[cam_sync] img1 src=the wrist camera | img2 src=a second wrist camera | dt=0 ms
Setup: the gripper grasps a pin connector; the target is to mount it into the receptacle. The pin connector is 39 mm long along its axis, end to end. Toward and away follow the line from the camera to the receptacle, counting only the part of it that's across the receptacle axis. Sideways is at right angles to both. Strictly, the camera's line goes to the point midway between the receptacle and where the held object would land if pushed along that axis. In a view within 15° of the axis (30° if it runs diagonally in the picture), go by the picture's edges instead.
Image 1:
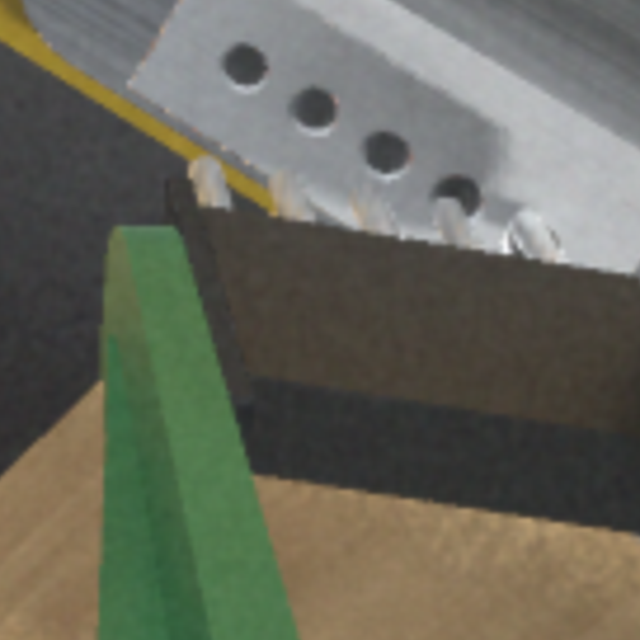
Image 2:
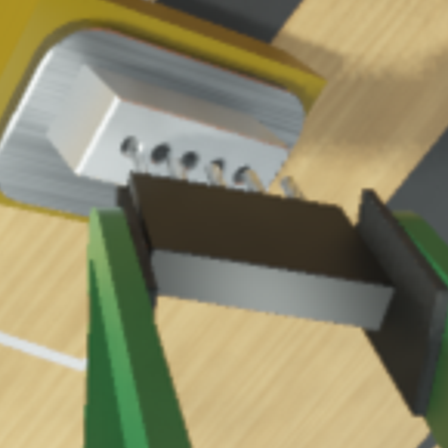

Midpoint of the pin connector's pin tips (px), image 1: (365, 197)
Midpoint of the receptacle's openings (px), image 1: (385, 154)
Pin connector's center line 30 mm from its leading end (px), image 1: (450, 390)
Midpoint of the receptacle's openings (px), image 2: (189, 161)
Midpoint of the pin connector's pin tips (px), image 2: (211, 170)
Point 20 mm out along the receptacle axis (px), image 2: (245, 218)
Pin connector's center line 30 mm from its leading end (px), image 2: (252, 257)
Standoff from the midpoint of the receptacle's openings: 6 mm
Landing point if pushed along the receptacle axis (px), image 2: (194, 152)
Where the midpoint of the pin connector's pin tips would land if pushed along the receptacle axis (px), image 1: (373, 171)
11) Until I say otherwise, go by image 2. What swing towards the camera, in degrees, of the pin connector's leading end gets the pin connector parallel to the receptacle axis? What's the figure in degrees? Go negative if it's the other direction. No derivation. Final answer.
18
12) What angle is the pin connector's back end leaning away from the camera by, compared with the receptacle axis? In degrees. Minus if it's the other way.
-18
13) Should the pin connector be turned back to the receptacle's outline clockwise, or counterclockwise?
clockwise
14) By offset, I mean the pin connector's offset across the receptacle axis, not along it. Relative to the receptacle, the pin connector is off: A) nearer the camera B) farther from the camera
A
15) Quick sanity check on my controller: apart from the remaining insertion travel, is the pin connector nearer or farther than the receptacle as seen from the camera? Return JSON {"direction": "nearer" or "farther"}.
{"direction": "nearer"}
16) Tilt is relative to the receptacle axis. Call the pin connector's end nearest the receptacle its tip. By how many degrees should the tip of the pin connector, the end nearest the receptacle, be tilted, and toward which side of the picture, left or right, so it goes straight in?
11° to the left
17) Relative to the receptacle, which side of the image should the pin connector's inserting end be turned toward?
Left
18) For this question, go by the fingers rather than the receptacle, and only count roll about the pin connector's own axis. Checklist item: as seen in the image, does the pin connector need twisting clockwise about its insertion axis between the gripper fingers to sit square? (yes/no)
No
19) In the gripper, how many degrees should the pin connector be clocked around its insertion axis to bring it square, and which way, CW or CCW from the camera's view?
10° CCW
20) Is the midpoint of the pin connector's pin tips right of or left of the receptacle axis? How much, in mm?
Right, 2 mm
